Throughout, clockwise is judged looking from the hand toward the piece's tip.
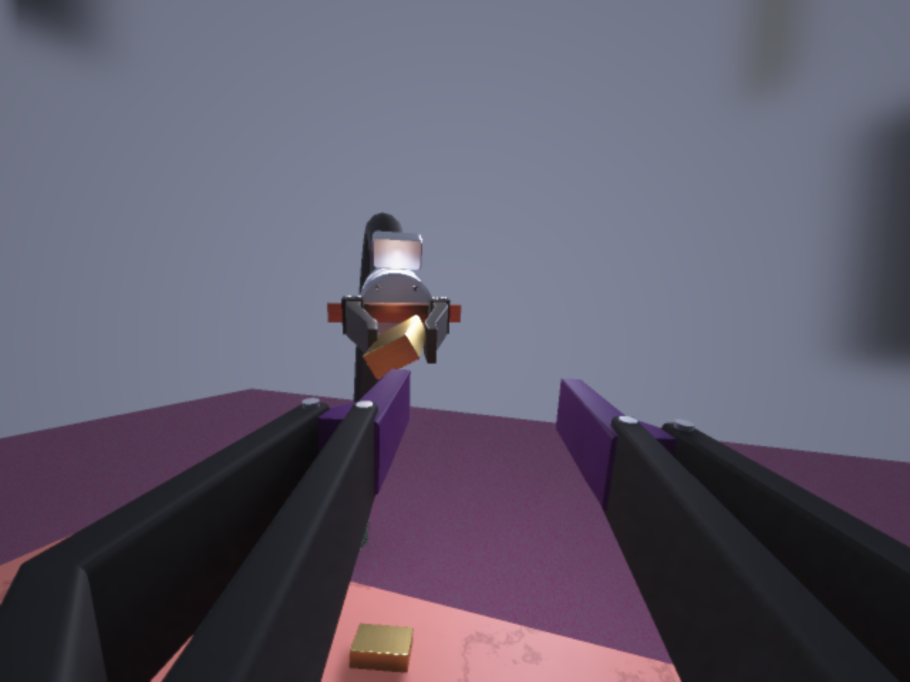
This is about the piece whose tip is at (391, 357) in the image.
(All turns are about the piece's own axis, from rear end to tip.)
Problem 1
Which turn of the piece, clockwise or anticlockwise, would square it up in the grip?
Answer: anticlockwise

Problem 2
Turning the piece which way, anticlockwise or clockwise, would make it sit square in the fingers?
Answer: anticlockwise
